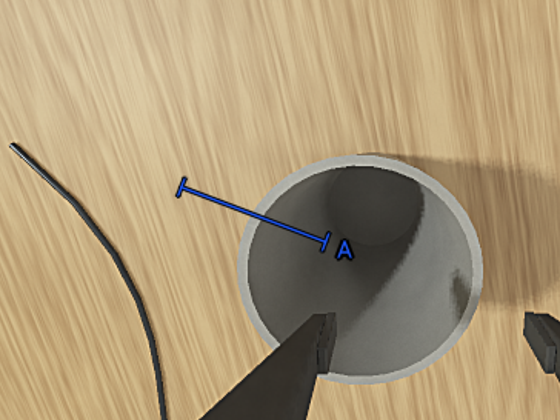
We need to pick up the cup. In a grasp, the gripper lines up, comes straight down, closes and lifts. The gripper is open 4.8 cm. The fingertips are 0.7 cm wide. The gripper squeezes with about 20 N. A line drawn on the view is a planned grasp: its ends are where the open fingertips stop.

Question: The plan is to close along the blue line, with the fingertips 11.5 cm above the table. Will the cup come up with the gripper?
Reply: No.
